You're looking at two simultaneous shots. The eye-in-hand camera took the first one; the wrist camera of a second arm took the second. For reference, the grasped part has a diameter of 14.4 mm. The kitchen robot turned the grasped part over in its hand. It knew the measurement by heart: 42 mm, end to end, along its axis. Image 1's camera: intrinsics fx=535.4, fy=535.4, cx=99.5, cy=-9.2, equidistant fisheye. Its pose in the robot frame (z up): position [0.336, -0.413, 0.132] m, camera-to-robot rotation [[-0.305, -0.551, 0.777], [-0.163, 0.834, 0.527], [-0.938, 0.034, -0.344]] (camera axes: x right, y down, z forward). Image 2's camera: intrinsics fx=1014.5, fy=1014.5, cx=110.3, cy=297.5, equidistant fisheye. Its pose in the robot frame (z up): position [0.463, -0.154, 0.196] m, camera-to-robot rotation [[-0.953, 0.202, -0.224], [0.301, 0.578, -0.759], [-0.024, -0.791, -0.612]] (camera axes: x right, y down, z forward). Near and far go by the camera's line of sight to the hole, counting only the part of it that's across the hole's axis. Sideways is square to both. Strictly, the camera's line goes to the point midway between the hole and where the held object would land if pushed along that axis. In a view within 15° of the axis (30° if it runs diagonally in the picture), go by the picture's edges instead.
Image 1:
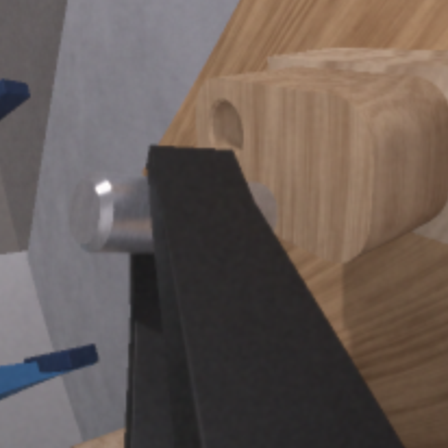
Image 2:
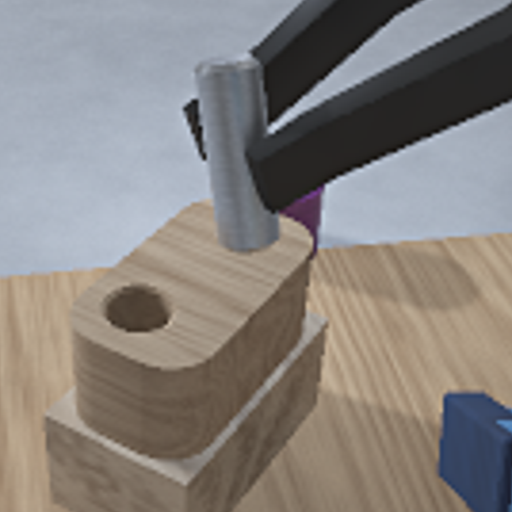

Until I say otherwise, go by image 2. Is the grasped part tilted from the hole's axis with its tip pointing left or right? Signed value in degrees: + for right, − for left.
9

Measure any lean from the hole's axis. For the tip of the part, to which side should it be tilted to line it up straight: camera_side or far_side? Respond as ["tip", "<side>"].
["tip", "far_side"]

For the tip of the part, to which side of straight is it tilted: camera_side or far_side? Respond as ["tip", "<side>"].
["tip", "camera_side"]

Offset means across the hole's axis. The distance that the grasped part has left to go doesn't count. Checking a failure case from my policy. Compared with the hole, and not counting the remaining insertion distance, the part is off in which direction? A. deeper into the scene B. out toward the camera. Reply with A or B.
A
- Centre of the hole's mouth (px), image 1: [224, 130]
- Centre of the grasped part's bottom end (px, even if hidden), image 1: [257, 214]
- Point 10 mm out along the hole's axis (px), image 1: [191, 136]
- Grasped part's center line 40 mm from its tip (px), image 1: [95, 212]
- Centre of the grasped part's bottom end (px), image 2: [250, 244]
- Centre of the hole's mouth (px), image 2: [139, 308]
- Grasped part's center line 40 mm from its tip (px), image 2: [227, 69]
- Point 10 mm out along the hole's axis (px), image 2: [138, 271]
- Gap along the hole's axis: 7.8 mm
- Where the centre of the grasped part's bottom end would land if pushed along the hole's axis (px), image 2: [248, 272]
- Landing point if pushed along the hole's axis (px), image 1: [285, 206]
